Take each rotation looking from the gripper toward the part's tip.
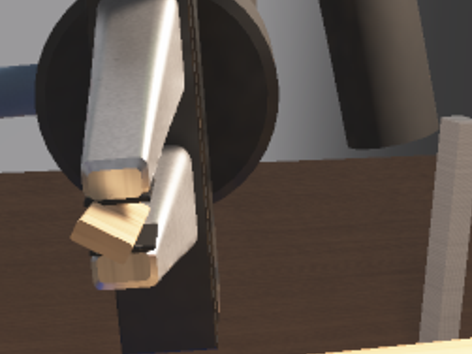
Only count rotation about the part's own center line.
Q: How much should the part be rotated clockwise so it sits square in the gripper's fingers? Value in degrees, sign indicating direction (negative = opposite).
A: 31
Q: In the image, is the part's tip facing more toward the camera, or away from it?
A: Toward
